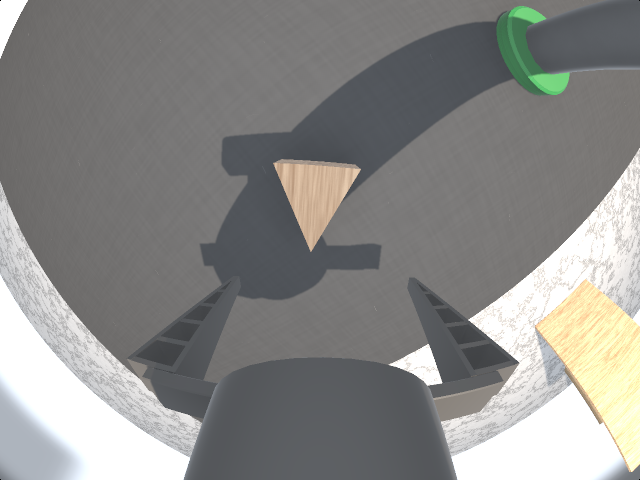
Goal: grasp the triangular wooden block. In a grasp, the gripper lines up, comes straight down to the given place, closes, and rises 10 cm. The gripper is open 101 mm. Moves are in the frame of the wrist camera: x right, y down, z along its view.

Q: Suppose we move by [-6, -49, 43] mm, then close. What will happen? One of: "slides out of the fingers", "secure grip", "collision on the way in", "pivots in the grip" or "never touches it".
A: secure grip

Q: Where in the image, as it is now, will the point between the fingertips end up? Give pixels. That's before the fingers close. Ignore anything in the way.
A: [314, 208]

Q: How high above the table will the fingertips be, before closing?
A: 8 mm
